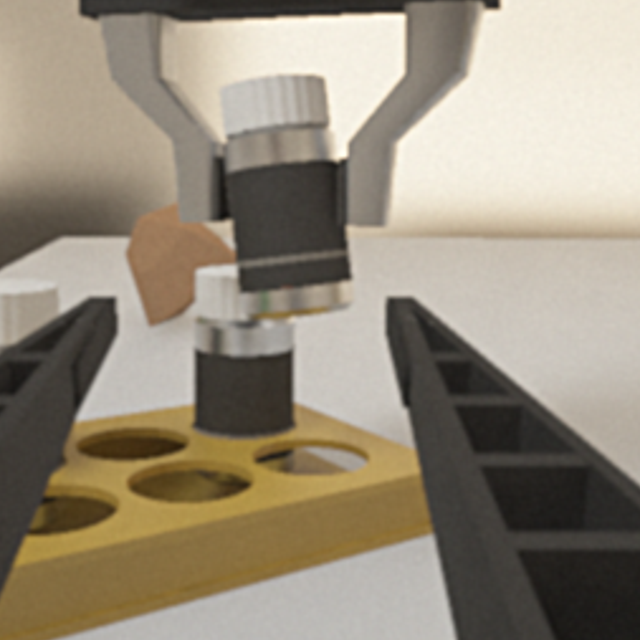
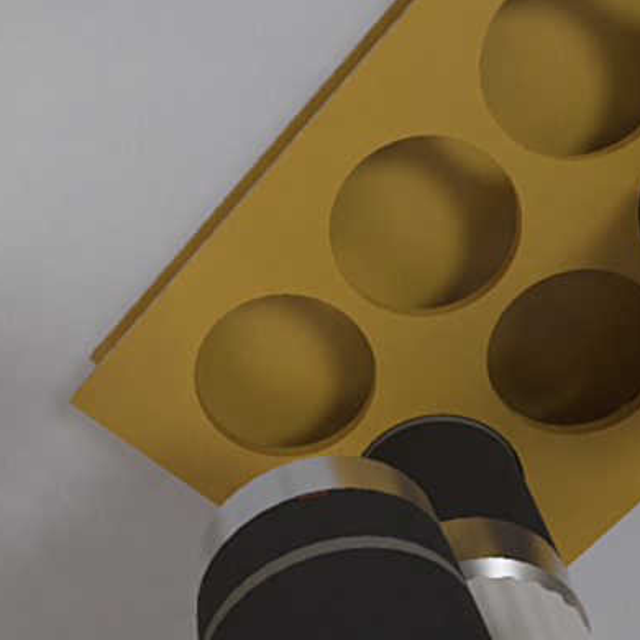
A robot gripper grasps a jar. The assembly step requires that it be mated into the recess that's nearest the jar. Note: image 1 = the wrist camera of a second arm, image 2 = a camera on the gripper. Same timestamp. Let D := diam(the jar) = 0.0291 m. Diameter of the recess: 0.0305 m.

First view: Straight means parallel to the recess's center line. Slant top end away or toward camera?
toward

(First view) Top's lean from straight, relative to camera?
5.7° away from the camera.

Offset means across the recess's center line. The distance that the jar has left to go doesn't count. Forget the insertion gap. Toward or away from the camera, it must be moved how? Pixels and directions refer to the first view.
Toward the camera

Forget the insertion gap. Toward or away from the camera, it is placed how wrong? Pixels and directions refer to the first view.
Too far away from the camera

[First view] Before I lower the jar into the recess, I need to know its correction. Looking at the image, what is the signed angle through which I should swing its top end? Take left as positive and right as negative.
-7.2°
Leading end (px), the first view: (299, 314)
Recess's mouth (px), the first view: (310, 456)
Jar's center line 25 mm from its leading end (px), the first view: (288, 216)
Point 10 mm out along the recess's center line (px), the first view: (311, 418)
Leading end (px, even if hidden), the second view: (316, 545)
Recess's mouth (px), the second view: (285, 378)
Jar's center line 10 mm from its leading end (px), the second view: (334, 619)
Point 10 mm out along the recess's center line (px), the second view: (286, 413)
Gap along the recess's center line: 37.1 mm
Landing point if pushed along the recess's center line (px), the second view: (305, 377)
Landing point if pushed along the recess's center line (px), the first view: (298, 455)
